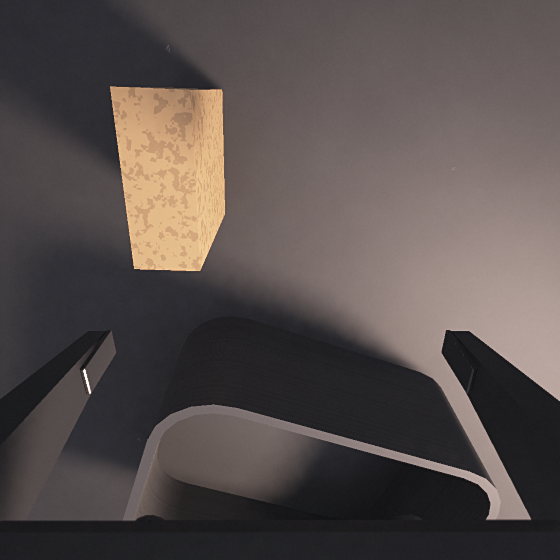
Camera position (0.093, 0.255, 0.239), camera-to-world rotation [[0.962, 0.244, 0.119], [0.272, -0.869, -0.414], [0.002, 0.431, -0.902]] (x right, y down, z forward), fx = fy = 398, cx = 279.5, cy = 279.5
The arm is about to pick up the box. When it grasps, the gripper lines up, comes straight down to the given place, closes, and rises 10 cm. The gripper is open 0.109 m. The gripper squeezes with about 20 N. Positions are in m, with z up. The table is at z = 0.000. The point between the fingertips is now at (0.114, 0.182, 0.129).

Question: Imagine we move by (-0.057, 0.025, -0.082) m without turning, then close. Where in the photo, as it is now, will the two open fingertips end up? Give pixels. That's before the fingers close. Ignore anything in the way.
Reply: (63, 173) and (293, 173)

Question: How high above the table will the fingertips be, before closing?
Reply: 0.047 m

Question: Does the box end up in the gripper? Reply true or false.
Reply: true

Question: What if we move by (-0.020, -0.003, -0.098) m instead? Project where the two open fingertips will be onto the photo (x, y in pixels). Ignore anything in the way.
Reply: (143, 236) and (341, 236)

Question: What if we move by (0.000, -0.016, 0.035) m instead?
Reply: (60, 462) and (465, 461)
